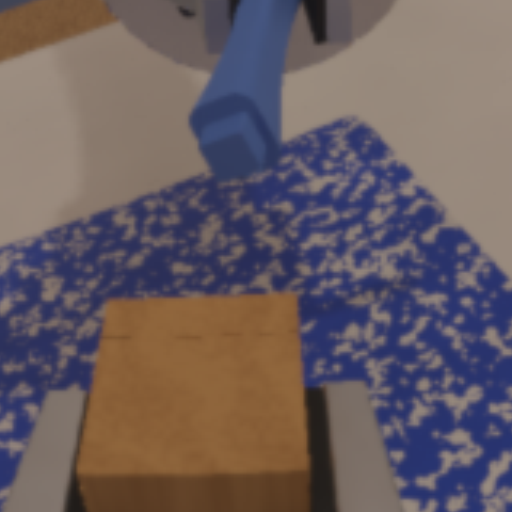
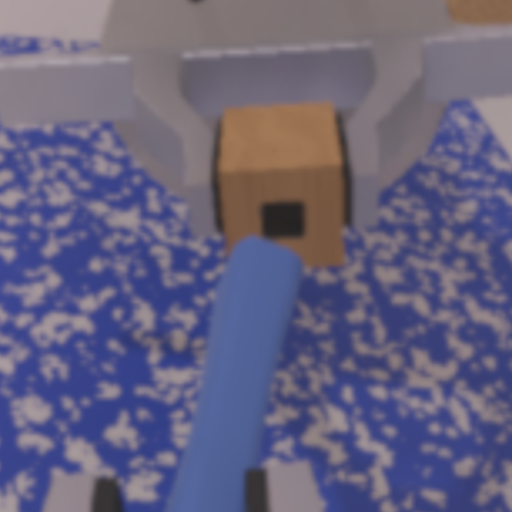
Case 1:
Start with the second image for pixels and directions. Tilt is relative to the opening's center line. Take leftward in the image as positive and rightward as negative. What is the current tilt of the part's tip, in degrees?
-7°
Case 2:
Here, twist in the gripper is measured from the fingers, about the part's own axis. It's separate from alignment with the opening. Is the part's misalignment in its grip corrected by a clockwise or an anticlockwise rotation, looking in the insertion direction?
Anticlockwise
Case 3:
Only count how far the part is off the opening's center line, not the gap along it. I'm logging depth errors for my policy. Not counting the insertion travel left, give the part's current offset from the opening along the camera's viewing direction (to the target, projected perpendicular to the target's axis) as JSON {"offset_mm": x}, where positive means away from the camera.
{"offset_mm": -10.3}
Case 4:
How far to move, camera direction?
10.3 mm away from the camera.
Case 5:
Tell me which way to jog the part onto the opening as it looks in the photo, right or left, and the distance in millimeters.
Right, 3.1 millimeters
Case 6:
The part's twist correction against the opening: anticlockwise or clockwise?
The twist correction is anticlockwise.
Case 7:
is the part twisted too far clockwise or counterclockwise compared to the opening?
clockwise
